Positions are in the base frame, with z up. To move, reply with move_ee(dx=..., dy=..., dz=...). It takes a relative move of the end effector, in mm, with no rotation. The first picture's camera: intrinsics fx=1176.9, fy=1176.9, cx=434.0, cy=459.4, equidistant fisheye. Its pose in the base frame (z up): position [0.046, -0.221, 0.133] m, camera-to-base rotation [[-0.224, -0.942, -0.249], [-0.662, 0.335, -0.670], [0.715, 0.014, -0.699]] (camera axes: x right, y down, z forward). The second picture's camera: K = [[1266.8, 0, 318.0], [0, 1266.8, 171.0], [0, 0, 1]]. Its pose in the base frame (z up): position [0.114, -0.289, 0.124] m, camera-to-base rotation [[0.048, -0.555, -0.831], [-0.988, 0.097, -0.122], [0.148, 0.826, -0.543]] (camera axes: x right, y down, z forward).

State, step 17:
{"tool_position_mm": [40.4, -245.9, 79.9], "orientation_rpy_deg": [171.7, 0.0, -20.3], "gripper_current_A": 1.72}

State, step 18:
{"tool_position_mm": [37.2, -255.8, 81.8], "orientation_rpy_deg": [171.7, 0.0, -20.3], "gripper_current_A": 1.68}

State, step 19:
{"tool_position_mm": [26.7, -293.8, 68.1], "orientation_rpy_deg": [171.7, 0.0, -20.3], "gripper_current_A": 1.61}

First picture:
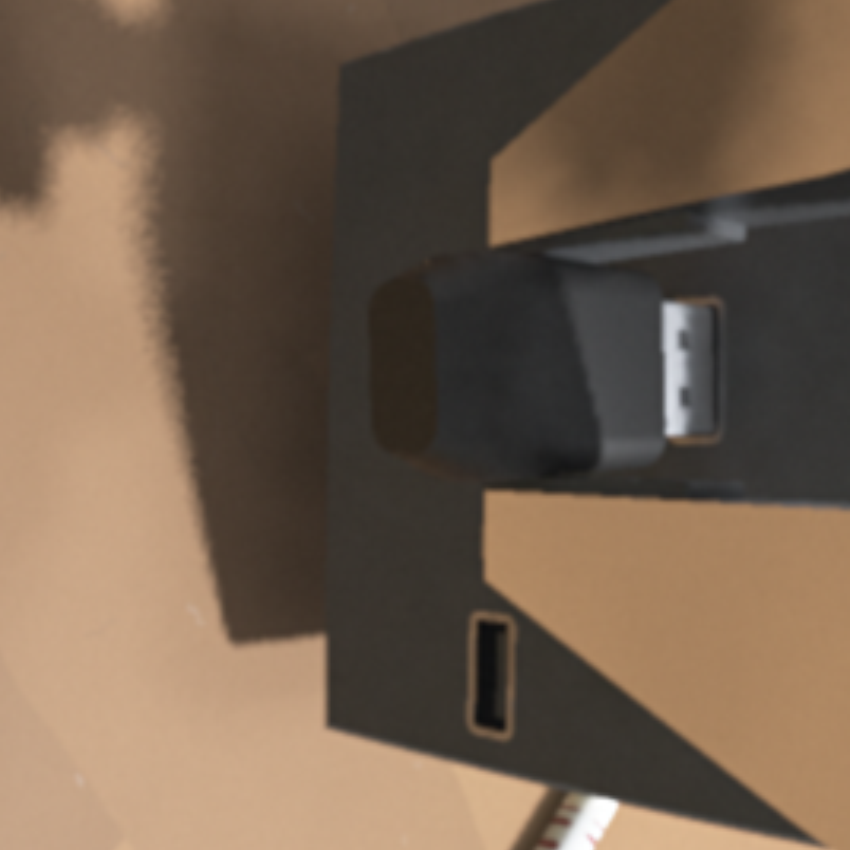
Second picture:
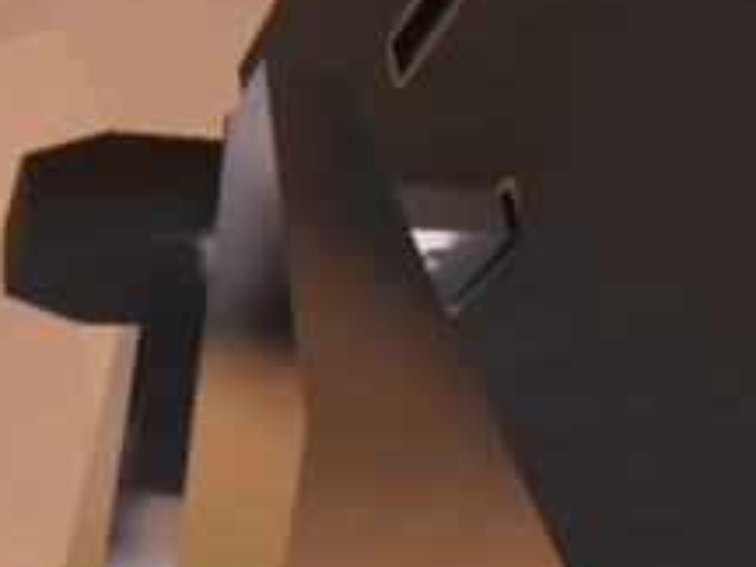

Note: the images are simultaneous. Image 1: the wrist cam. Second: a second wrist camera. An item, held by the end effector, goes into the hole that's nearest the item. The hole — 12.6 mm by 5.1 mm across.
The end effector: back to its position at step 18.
move_ee(dx=10.5, dy=38.0, dz=13.7)
